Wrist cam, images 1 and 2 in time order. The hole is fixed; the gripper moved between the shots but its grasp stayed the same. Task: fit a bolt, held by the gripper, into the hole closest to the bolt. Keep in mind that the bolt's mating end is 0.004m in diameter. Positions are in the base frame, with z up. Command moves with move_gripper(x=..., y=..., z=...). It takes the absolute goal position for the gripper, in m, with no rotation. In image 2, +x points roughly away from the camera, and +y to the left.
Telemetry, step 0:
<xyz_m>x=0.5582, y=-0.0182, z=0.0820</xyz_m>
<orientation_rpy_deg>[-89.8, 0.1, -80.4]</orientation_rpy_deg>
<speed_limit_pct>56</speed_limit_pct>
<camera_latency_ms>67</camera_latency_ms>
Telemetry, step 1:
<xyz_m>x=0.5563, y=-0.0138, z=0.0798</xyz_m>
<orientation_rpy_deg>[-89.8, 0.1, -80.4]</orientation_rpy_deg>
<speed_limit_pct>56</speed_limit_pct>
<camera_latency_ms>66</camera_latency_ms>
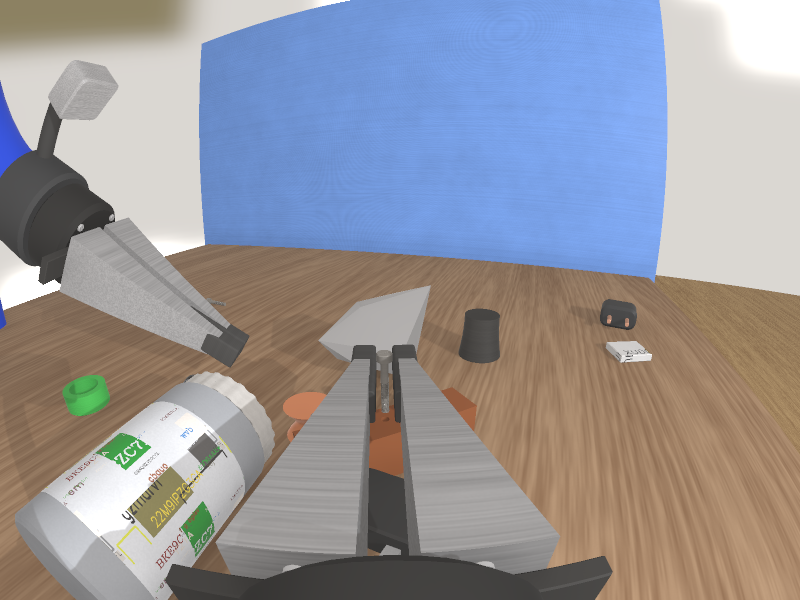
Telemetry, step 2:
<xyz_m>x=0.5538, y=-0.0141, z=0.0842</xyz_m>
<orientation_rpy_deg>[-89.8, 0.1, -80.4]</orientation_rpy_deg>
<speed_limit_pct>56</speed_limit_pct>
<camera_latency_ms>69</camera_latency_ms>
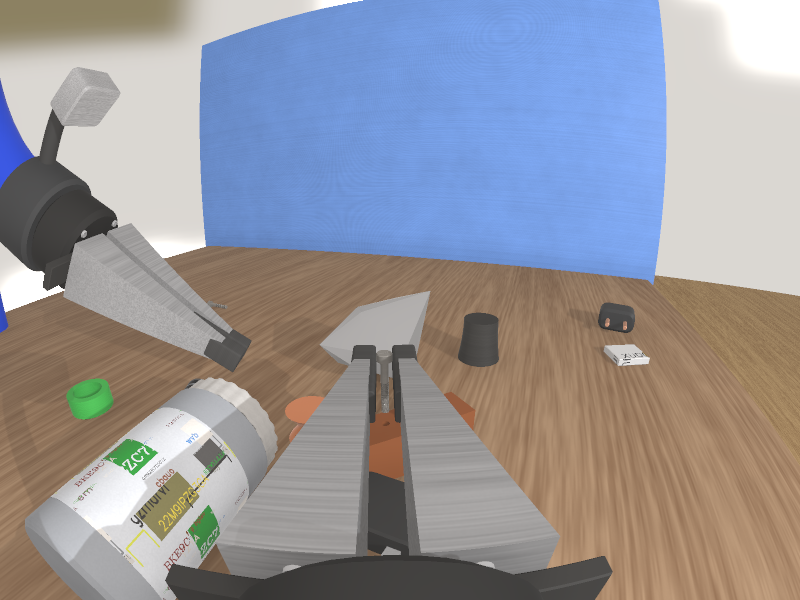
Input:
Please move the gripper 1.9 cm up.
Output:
move_gripper(x=0.5538, y=-0.0141, z=0.1032)
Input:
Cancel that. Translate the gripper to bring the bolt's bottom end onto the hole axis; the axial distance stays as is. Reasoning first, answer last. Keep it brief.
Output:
Now at x=0.5538, y=-0.0141, z=0.0842
Move by x=-0.0001, y=0.0000, z=0.0000
x: 0.5538 - 0.0001 = 0.5537
y: -0.0141 + 0.0000 = -0.0141
z: 0.0842 + 0.0000 = 0.0842
Final answer: move_gripper(x=0.5537, y=-0.0141, z=0.0842)
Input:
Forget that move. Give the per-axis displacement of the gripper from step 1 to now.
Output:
x=-0.0025, y=-0.0003, z=0.0044
